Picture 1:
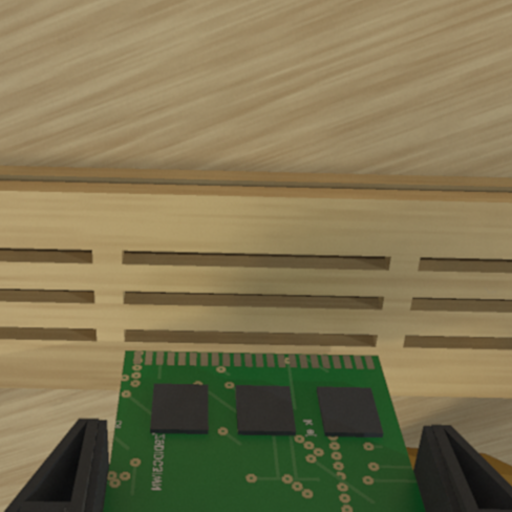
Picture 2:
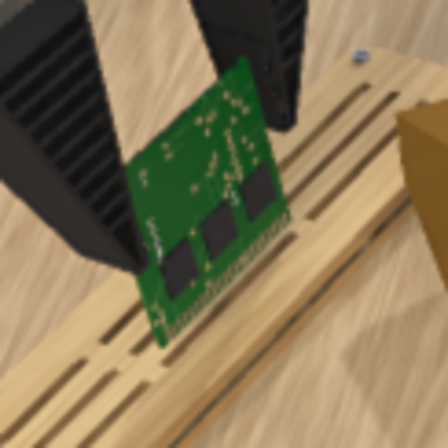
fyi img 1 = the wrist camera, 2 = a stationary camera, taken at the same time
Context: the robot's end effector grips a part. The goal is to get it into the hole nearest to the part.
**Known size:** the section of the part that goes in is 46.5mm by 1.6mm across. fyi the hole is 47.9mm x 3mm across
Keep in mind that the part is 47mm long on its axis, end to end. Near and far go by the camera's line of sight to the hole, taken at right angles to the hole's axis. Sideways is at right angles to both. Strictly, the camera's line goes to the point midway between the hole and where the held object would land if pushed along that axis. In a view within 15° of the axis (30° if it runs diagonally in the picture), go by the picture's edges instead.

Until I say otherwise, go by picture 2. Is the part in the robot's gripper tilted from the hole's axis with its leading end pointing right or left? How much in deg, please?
0.0°

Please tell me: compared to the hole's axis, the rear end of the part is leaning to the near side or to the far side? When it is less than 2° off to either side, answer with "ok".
ok

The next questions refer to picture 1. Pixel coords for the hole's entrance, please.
(250, 338)

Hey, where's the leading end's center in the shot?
(251, 355)

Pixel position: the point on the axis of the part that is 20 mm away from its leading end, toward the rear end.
(258, 436)

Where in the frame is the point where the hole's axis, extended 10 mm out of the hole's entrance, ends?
(253, 373)

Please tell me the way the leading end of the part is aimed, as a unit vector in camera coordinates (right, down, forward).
[0.00, -0.49, 0.87]

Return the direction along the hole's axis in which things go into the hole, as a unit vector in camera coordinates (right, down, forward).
[0.00, -0.49, 0.87]

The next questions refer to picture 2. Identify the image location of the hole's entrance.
(230, 297)

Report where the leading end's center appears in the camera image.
(226, 283)

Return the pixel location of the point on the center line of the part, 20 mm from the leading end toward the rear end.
(206, 215)

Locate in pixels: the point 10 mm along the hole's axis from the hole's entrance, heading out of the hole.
(220, 264)

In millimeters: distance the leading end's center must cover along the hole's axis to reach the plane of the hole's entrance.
4.7 mm

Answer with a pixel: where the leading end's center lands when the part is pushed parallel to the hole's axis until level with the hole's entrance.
(231, 298)

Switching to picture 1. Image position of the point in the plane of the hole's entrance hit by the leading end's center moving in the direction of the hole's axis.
(250, 339)
